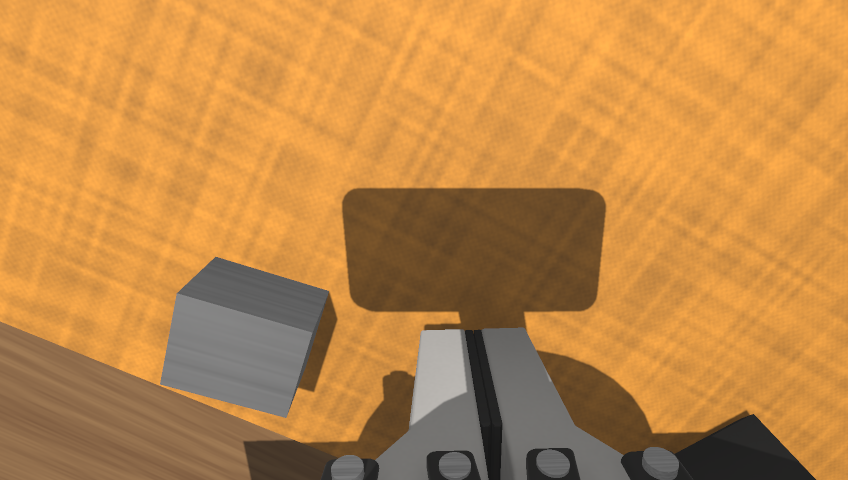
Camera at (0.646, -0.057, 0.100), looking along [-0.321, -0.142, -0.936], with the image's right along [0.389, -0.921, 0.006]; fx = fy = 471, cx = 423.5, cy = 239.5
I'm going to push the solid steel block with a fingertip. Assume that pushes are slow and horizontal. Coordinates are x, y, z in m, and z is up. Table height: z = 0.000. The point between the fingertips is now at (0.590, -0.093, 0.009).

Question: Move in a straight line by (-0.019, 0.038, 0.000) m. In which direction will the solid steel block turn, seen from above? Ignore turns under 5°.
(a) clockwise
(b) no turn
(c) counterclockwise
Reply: a

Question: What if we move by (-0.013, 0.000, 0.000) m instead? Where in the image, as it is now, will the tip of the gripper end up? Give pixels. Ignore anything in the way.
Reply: (450, 406)

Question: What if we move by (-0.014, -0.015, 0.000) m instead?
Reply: (503, 427)

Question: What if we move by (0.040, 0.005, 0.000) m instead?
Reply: (531, 202)
